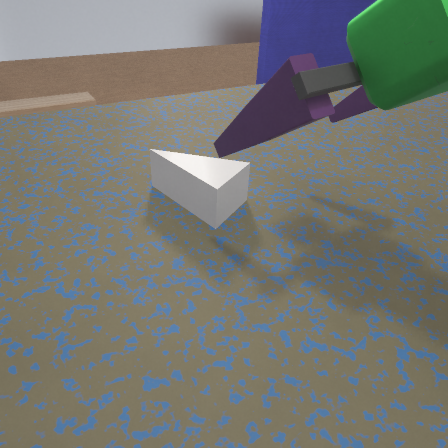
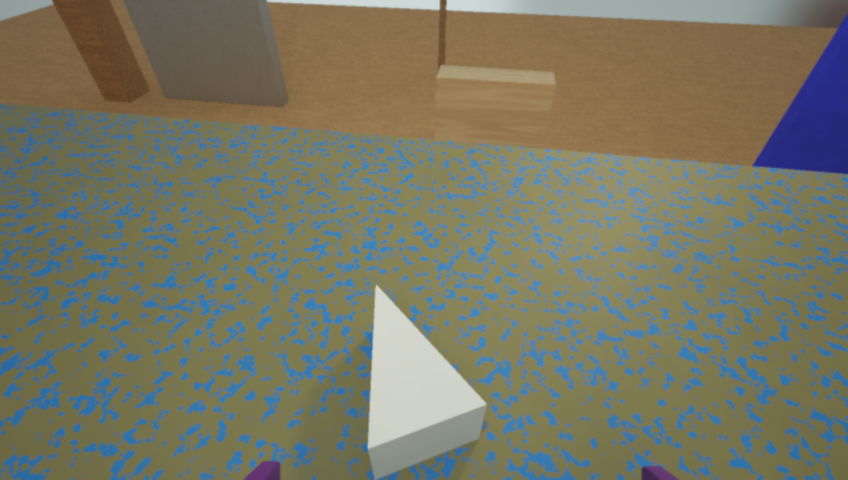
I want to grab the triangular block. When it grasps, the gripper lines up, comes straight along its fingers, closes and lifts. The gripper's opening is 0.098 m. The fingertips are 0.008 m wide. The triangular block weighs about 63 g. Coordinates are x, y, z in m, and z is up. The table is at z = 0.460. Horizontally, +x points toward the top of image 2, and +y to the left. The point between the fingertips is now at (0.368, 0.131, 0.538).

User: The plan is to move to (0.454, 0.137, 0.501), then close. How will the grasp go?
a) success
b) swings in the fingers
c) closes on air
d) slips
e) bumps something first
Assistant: c

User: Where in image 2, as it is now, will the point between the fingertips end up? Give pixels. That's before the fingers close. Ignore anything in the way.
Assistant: (432, 309)
